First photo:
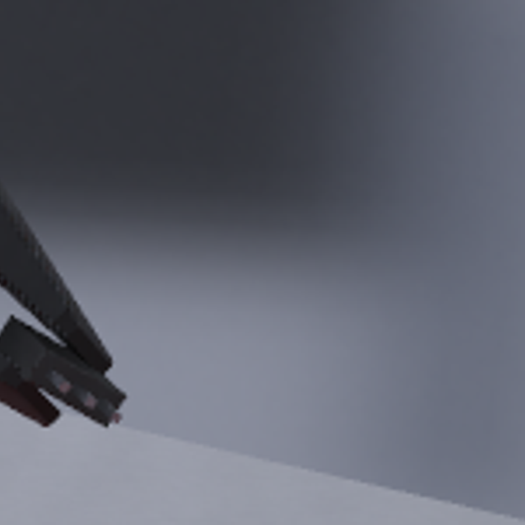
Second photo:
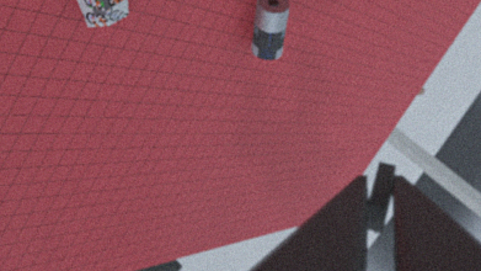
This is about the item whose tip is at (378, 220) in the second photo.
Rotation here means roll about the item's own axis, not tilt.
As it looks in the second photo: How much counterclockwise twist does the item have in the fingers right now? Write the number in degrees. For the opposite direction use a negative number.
-14
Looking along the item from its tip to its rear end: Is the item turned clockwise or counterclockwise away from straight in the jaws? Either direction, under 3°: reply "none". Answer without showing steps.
counterclockwise
